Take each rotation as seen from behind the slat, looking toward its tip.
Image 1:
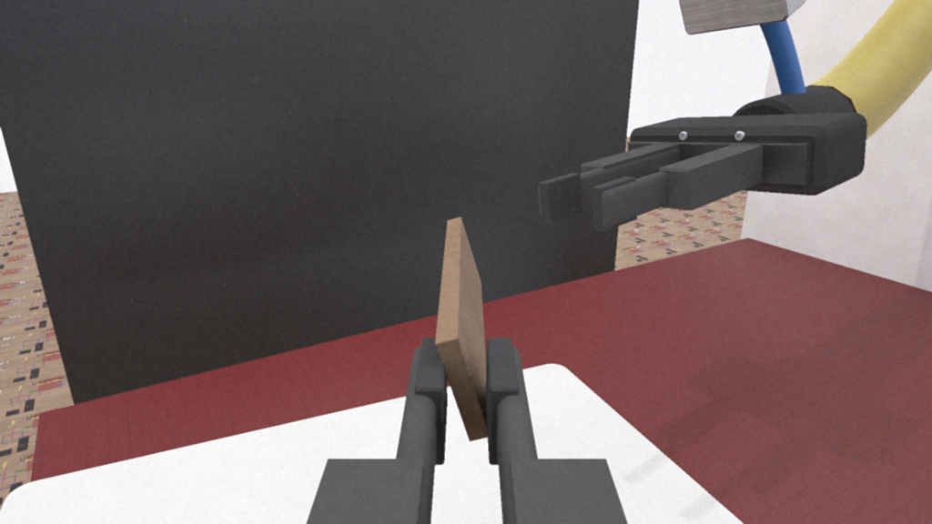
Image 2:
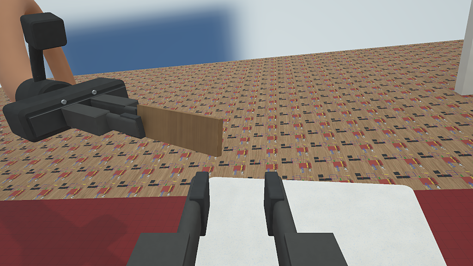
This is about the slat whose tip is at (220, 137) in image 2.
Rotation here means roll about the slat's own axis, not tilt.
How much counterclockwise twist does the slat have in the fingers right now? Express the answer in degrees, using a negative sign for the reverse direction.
+16

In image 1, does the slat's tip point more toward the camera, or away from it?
away

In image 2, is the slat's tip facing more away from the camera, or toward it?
toward
